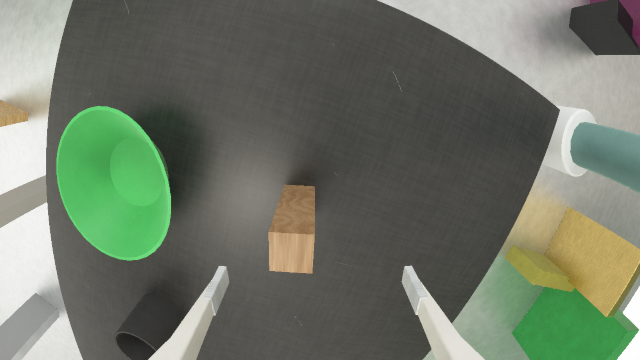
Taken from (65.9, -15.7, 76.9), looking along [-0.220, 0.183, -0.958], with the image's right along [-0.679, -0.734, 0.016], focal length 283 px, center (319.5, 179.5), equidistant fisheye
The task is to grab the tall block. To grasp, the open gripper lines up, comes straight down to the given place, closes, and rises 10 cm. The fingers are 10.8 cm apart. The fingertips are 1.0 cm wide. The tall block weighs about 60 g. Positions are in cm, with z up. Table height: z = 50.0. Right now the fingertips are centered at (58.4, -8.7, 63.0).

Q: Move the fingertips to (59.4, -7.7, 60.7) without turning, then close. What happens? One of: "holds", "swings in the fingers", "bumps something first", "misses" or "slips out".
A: misses

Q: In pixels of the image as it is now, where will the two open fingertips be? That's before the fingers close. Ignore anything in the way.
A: (216, 253) and (373, 255)

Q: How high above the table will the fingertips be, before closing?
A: 10.7 cm

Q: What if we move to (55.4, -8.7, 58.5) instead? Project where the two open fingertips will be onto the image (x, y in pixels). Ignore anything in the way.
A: (272, 265) and (408, 262)

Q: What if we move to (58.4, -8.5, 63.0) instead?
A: (225, 276) and (399, 276)

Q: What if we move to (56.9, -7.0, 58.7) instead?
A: (244, 266) and (381, 266)

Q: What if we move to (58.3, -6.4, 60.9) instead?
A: (217, 275) and (369, 278)
